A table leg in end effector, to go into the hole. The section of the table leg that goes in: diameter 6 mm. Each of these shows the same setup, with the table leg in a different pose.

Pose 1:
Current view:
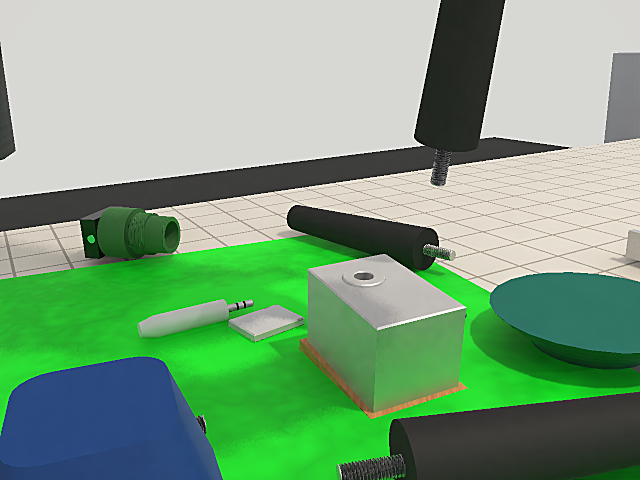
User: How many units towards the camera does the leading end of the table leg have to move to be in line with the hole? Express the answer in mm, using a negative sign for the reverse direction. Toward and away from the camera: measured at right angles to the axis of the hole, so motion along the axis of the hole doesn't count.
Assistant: 22.1
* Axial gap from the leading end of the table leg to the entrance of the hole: 30.4 mm

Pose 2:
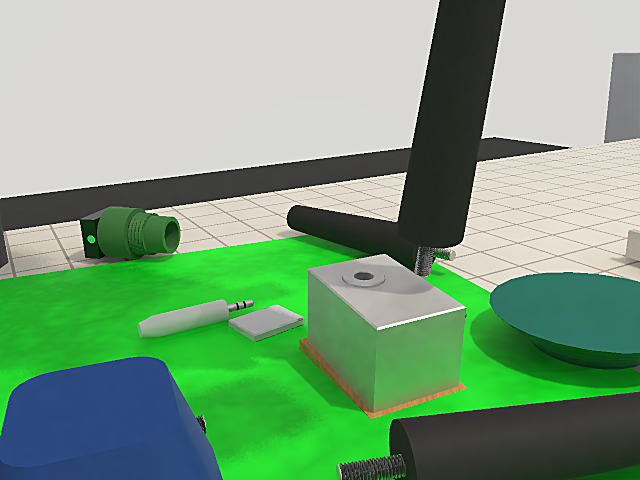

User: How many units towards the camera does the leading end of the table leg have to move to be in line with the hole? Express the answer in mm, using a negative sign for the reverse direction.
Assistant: -0.1
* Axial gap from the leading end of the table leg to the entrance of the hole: 2.4 mm

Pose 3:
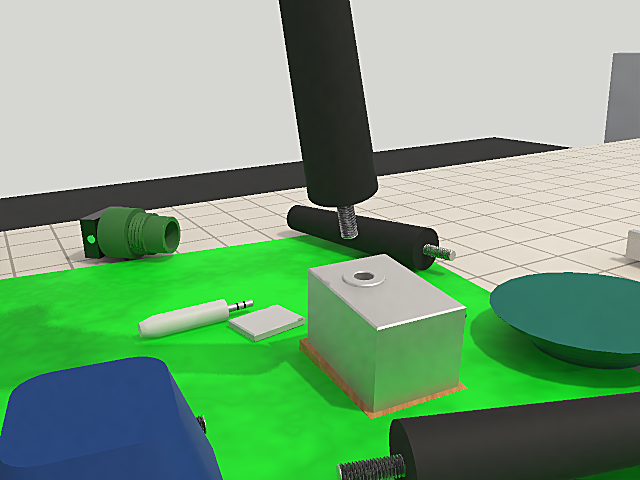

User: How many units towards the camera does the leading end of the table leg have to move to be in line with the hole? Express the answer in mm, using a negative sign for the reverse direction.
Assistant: -9.2
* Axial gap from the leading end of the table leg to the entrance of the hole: 19.5 mm

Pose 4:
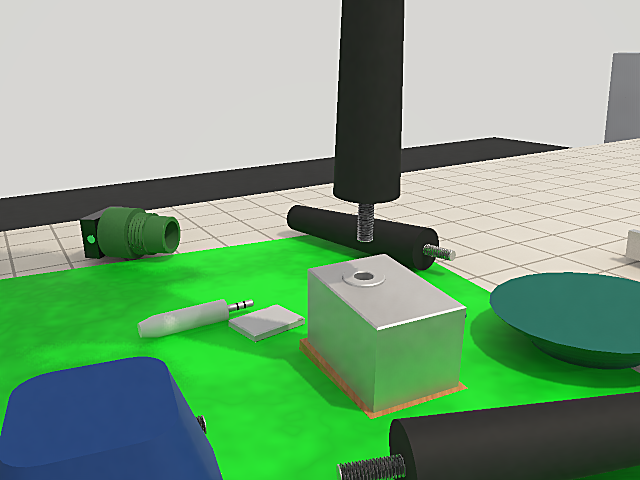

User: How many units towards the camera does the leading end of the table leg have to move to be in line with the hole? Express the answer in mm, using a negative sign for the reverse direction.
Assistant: 0.0
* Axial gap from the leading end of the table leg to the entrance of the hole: 14.5 mm

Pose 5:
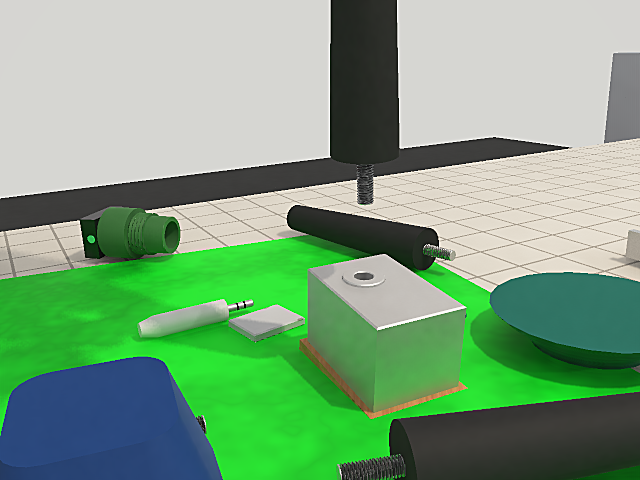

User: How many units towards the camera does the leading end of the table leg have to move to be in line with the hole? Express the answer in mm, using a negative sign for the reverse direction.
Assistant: -1.5
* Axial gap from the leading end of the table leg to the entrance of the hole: 29.0 mm

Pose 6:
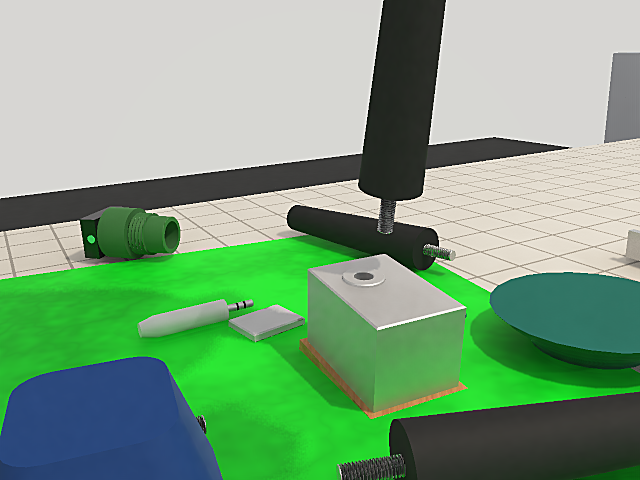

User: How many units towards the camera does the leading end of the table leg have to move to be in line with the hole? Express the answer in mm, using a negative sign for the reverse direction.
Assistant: 9.9
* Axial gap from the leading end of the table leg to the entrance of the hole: 14.5 mm

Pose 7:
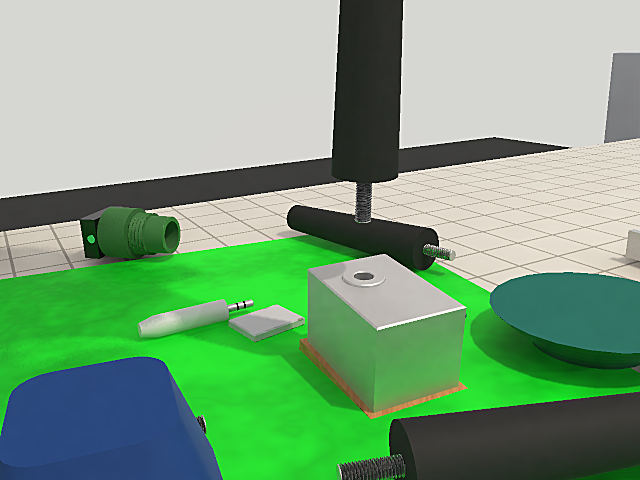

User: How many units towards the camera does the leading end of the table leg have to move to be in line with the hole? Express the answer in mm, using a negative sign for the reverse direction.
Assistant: 1.4
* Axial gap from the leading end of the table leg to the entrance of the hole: 21.2 mm
